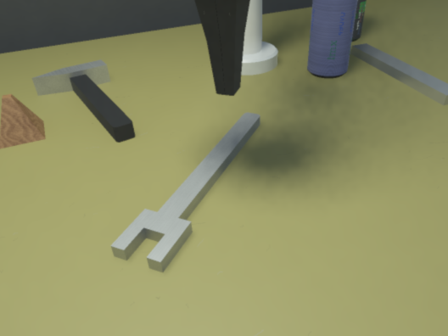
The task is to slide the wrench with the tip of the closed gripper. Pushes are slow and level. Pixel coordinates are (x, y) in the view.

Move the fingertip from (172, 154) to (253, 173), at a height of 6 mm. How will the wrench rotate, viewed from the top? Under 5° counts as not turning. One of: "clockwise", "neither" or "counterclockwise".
clockwise
